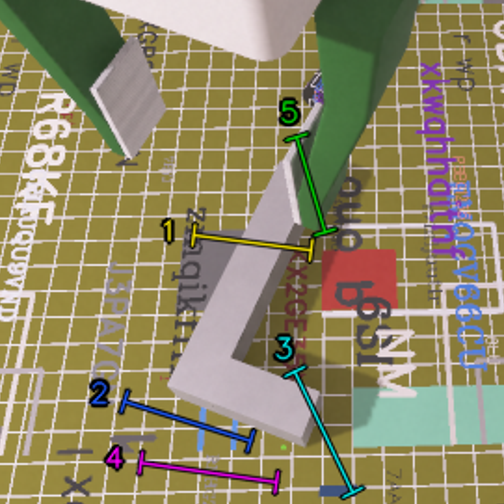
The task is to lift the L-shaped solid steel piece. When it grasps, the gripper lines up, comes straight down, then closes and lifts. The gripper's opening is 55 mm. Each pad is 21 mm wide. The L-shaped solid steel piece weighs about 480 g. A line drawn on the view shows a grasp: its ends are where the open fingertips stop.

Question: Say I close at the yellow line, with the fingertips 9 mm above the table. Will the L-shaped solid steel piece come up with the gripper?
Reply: Yes
